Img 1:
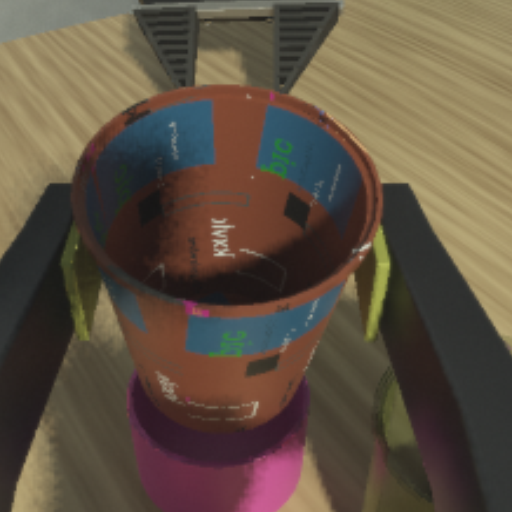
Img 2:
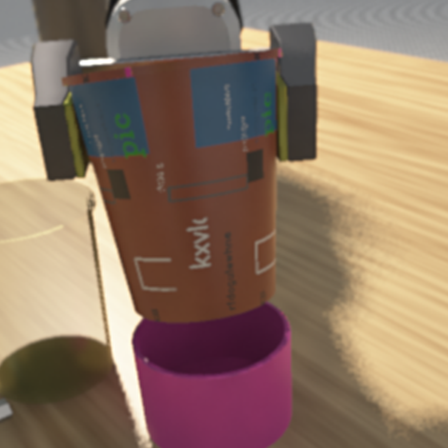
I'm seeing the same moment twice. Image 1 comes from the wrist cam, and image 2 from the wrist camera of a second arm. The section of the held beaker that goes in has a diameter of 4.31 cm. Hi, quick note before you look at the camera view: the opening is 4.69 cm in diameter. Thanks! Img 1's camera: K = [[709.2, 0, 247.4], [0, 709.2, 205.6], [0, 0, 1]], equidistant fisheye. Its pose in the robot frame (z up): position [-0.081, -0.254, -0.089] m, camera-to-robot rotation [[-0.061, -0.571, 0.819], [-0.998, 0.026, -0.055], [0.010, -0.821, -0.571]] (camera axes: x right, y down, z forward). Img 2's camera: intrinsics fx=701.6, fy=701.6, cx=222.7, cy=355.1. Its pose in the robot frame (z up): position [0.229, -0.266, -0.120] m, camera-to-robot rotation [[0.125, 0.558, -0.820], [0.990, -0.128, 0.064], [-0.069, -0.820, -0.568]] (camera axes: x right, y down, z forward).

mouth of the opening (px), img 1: (217, 391)
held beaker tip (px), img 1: (220, 358)
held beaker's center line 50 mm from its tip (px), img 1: (225, 234)
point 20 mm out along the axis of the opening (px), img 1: (216, 340)
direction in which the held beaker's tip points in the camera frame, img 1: [-0.05, 0.67, 0.74]
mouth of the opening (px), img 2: (210, 330)
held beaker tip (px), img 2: (204, 297)
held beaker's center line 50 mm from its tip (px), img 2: (180, 125)
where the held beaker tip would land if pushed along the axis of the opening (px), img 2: (207, 332)
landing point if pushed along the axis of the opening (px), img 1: (220, 389)
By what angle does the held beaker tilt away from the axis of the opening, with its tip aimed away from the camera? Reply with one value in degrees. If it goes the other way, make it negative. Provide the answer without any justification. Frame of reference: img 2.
-13
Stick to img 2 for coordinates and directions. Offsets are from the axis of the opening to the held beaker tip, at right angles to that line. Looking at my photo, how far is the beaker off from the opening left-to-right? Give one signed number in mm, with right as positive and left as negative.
-0.8 mm
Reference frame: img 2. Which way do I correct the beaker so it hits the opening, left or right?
right
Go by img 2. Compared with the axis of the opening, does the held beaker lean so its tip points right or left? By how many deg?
right, 2 degrees
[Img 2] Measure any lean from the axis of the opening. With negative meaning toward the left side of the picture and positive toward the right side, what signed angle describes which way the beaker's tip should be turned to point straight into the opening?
-2°
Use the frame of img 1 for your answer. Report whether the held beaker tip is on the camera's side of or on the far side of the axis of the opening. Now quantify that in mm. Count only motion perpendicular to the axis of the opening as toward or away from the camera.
far side, 0.7 mm
